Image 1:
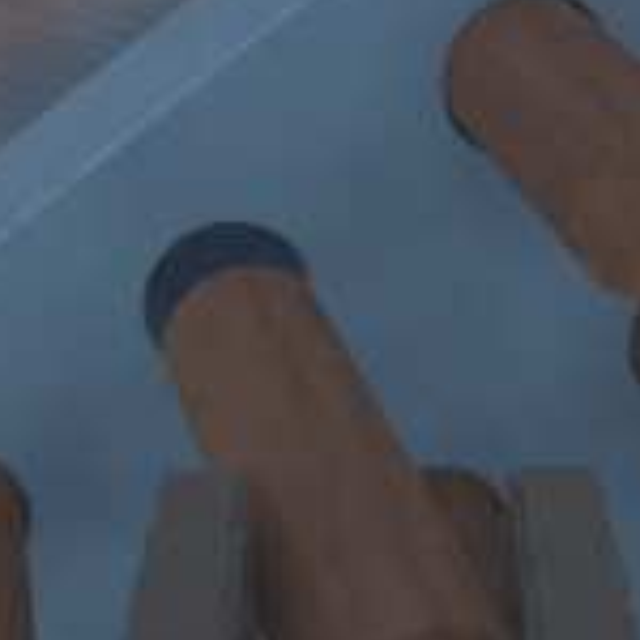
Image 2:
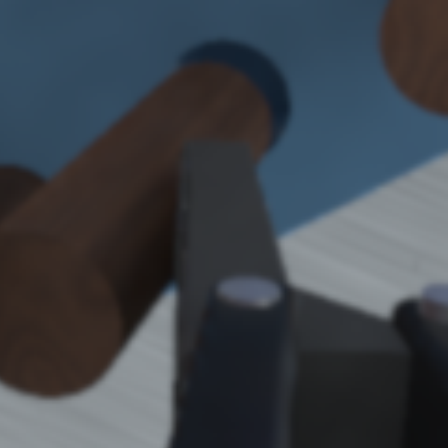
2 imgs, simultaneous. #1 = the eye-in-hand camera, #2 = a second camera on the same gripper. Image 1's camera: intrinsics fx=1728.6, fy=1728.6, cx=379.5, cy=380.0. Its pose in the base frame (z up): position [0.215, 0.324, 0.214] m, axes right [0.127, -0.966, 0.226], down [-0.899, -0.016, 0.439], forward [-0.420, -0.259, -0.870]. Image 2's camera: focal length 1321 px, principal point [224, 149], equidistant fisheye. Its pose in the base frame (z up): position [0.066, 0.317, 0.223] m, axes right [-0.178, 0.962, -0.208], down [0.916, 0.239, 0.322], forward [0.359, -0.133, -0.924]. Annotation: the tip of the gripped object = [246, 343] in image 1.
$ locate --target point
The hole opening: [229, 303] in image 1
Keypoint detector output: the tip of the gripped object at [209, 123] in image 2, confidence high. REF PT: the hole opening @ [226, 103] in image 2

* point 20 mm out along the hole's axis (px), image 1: [257, 377]
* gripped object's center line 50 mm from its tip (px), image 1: [360, 587]
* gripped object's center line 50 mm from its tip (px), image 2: [98, 245]
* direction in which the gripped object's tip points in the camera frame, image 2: [0.25, -0.30, 0.92]
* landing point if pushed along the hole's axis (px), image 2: [224, 102]
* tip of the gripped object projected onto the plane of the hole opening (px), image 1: [231, 303]
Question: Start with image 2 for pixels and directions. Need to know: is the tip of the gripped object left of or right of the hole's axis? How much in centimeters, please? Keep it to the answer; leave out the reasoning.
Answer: left, 0.02 cm
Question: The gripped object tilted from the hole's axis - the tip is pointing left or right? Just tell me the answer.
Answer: right
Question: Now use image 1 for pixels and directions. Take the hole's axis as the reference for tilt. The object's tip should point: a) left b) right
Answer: b
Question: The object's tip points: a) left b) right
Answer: a
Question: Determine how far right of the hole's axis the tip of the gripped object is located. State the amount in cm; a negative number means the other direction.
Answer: 0.02
